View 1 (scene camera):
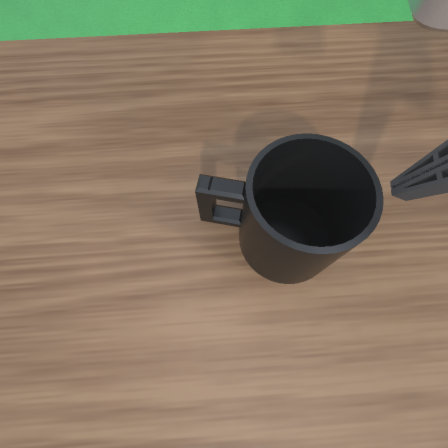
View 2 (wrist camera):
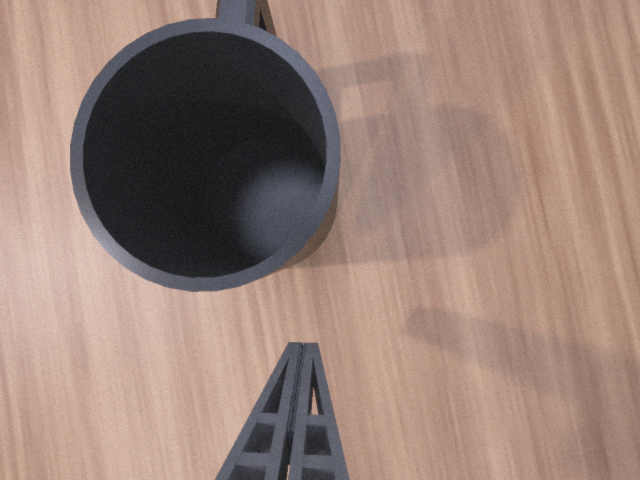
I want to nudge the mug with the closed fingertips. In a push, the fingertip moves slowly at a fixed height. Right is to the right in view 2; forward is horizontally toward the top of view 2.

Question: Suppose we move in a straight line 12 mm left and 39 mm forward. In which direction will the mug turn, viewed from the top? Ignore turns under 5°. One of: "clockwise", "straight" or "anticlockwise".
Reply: straight
